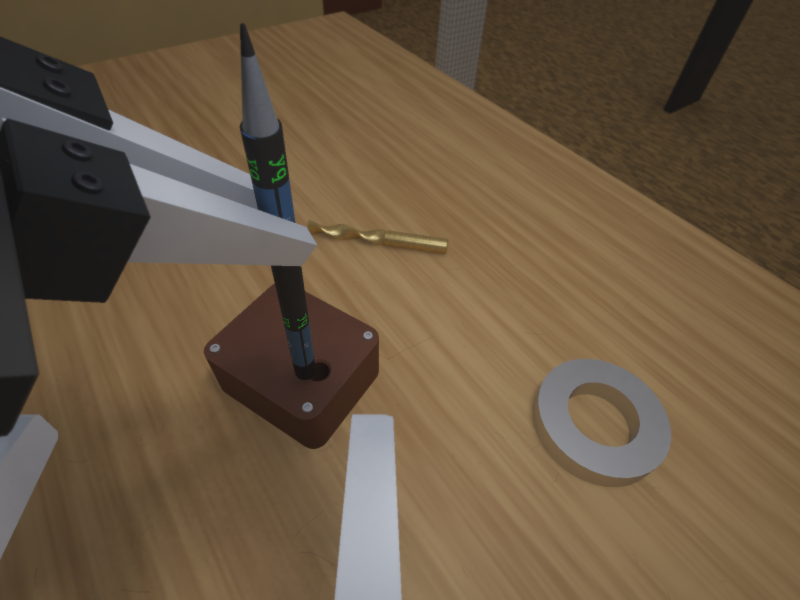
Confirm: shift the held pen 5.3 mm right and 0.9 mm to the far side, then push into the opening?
Not yet. Swing the held pen's rear end 7 deg to the far side, pivoting on its lower end. Then make that move, and push it straight in.
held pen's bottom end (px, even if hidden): (305, 371)
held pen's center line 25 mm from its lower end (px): (300, 342)
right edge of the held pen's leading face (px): (313, 369)
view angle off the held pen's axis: 26 deg
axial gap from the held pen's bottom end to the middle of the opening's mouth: 2.6 mm
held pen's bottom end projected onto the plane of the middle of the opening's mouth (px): (306, 374)
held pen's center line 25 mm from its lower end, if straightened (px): (297, 336)
